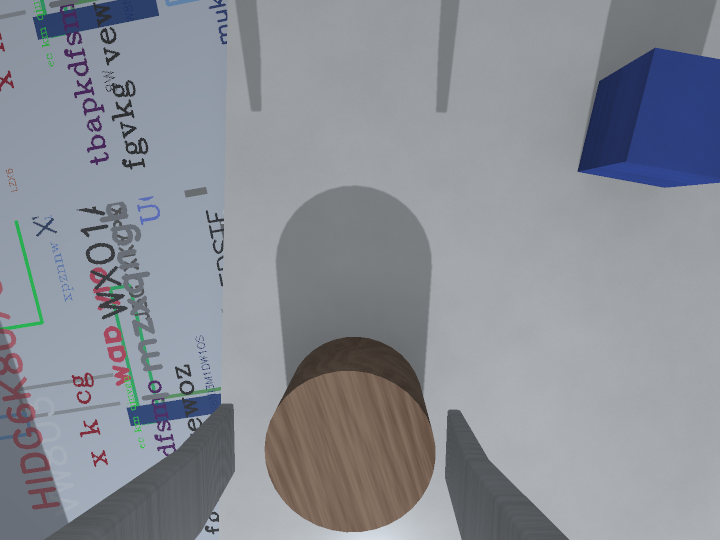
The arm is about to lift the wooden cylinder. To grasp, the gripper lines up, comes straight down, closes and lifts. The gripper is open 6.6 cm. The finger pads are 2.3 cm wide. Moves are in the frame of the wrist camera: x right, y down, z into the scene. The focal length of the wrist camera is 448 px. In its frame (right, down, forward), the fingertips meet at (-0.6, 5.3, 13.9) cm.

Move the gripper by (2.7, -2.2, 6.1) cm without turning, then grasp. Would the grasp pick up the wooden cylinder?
No.
